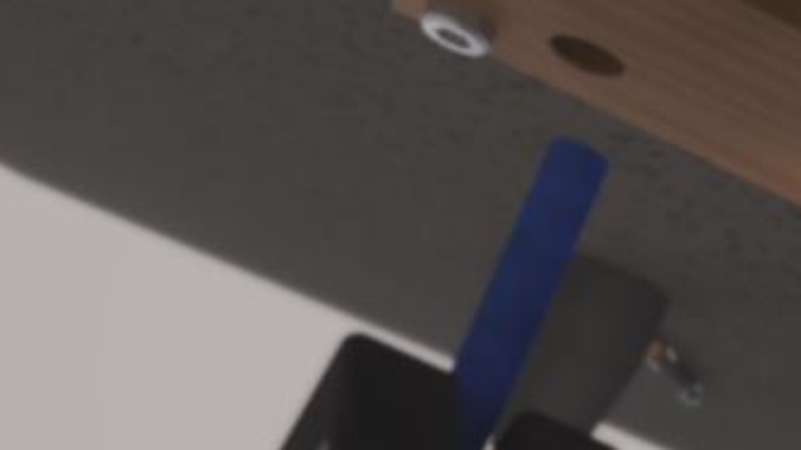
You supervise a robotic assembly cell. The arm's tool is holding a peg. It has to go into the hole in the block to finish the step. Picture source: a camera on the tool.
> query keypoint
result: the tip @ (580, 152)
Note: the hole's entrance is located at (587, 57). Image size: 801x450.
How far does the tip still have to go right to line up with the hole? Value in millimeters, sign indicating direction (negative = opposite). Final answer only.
-2.4
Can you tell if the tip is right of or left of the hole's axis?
Right
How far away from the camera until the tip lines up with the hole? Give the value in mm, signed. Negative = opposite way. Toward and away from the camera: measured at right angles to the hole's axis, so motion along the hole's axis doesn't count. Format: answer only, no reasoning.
-1.3
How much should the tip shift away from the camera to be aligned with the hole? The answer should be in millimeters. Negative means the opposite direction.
-1.3
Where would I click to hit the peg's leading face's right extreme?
(609, 165)
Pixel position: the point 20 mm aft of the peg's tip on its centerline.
(472, 399)
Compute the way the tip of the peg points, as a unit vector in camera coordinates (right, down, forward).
[0.40, -0.91, 0.04]
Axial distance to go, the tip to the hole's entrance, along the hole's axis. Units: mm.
6.3 mm
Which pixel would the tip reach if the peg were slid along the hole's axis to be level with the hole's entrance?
(614, 76)
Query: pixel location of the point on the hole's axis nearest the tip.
(553, 135)
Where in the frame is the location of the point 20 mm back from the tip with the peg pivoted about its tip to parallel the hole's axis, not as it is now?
(472, 399)
